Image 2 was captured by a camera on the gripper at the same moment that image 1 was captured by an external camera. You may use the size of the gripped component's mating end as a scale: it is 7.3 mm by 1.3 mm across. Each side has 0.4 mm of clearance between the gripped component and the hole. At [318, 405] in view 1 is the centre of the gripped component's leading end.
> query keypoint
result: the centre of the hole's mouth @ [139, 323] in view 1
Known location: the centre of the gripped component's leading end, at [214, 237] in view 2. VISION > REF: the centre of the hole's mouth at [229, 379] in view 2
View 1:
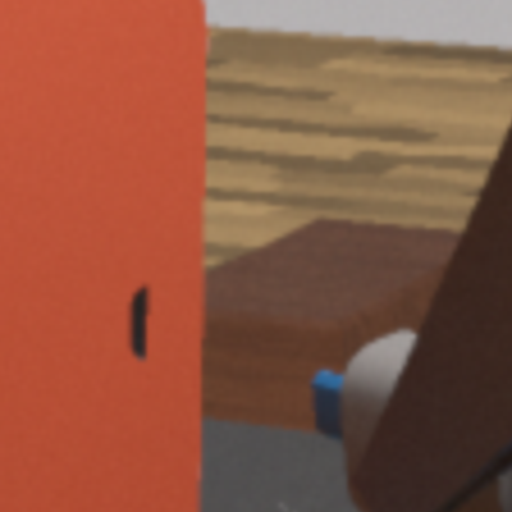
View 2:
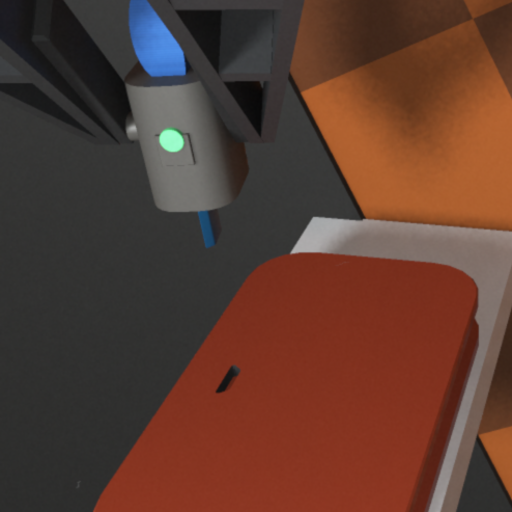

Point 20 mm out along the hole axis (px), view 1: [270, 357]
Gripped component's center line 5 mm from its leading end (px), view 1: [354, 415]
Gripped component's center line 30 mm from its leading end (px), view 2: [176, 64]
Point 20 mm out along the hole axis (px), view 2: [212, 285]
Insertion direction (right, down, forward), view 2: [0.00, 0.83, 0.56]
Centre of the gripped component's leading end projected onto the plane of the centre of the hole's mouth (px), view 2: [237, 367]
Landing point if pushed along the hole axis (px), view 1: [137, 356]
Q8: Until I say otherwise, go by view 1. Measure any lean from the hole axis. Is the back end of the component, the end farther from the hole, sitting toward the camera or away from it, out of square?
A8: Away from it
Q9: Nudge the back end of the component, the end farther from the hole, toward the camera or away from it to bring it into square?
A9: Toward the camera
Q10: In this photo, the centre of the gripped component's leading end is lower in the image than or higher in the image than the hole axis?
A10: Lower
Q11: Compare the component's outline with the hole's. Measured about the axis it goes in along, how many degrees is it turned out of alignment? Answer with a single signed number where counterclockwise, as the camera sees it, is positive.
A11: +10 degrees
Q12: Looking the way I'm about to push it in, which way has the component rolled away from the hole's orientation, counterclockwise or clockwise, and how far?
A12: Counterclockwise, 10°.
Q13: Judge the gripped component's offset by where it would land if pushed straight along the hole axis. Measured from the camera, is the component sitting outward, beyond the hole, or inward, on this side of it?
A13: Outward
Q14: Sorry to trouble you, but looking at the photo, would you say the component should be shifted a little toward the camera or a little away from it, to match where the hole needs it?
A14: toward
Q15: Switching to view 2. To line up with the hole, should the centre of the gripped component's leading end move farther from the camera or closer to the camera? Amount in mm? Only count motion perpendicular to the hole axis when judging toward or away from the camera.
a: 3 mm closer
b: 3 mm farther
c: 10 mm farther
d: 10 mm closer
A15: a
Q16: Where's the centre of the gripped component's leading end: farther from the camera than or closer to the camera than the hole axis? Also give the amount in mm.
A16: Farther, 3 mm
